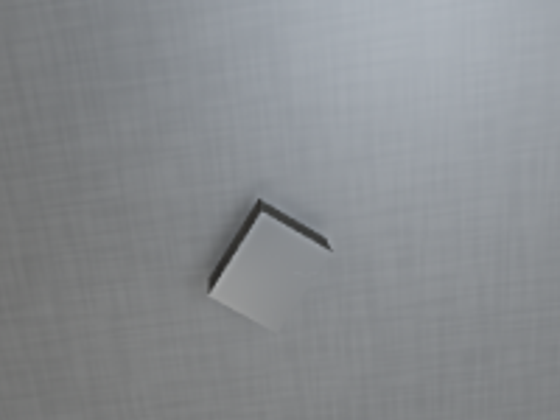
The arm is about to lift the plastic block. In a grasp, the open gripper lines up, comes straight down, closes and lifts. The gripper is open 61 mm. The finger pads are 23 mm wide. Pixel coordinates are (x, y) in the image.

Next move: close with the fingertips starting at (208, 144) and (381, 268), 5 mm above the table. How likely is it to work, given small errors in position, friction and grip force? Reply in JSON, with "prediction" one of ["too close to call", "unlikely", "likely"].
{"prediction": "likely"}
